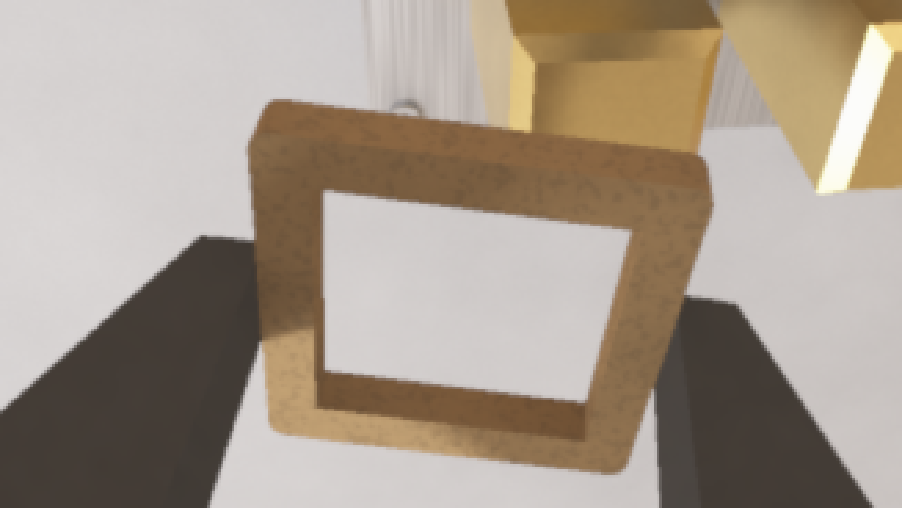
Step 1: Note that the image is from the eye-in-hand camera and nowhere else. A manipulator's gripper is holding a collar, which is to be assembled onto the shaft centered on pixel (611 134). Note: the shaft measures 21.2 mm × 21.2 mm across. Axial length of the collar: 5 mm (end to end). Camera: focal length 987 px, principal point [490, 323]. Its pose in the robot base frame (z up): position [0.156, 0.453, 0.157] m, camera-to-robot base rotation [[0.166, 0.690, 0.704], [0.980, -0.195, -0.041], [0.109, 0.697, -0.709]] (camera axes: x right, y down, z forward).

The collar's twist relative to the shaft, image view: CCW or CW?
CW
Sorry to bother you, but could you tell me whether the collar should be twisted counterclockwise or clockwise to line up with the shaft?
Counterclockwise
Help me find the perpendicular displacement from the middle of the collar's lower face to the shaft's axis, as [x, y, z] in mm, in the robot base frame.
[2.7, 16.9, 0.0]
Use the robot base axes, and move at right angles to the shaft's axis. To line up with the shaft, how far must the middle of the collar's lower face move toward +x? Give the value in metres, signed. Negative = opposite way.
0.003
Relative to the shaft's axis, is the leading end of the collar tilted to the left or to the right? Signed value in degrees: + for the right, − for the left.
10
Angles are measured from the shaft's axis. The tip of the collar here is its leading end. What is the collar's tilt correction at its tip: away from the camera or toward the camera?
The tip needs 3° toward the camera.
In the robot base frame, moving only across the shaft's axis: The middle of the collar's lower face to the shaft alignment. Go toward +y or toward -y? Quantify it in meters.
0.017 m +y
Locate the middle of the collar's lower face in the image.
[467, 290]
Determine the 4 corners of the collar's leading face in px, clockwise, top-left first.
[261, 93], [713, 153], [622, 437], [280, 395]
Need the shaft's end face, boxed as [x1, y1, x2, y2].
[526, 57, 706, 204]
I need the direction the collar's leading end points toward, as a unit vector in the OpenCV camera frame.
[0.07, -0.69, 0.72]
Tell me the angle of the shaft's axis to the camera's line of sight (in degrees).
36
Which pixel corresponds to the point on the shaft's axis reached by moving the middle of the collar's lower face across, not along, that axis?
[660, 275]
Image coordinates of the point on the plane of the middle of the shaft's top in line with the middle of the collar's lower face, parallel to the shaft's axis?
[448, 146]
